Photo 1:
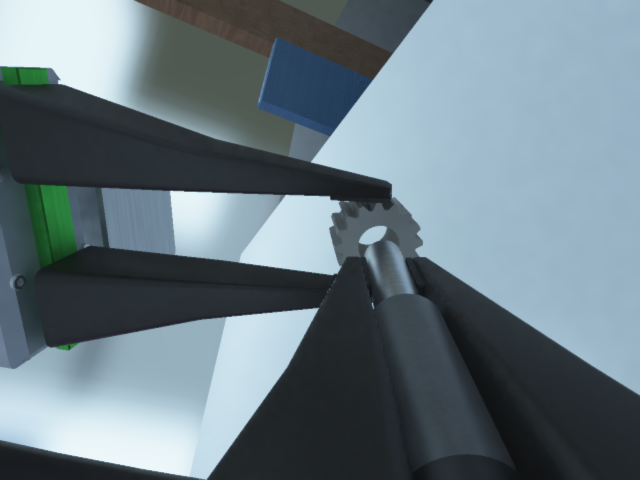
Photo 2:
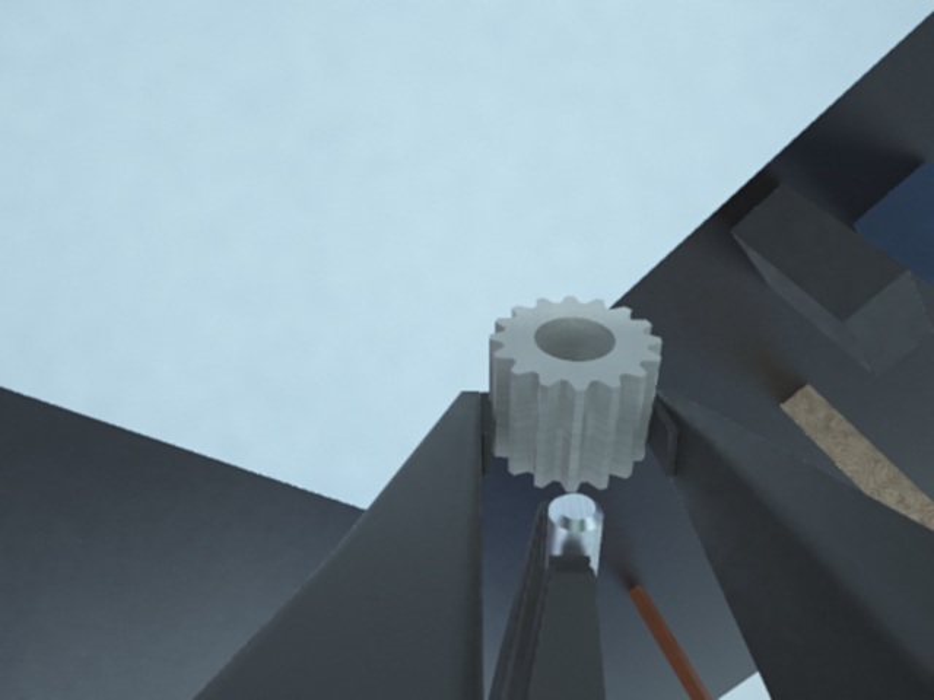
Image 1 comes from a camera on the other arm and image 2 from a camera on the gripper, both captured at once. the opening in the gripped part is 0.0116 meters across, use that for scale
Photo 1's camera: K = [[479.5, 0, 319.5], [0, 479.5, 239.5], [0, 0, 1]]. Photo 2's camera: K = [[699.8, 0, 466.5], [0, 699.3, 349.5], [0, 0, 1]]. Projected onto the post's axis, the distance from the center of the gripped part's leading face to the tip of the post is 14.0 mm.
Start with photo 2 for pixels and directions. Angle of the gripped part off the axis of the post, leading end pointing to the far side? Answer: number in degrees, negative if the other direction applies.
+4.6
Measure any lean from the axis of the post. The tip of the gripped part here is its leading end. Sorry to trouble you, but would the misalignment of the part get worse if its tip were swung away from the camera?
Yes
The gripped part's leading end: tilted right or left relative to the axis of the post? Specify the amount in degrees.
0.5° left
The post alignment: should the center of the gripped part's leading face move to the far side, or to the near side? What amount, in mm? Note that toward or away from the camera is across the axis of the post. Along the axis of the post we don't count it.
0.4 mm to the near side
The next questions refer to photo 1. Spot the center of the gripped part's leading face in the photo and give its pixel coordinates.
(379, 246)
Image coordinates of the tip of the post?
(382, 255)
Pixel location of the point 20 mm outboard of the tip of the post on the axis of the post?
(374, 231)
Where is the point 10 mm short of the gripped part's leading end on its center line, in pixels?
(372, 235)
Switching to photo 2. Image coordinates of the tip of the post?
(576, 506)
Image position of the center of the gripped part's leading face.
(566, 435)
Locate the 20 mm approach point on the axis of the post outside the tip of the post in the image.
(584, 407)
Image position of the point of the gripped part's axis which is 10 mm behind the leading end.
(570, 385)
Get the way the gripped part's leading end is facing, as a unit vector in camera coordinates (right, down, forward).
[0.02, 0.83, 0.56]
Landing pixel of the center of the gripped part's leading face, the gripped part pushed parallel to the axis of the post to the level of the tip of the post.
(561, 503)
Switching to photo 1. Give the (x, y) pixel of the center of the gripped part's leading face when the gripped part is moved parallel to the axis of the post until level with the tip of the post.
(385, 264)
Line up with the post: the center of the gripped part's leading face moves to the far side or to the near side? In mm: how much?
2.5 mm to the near side
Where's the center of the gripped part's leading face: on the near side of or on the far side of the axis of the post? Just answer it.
Far side
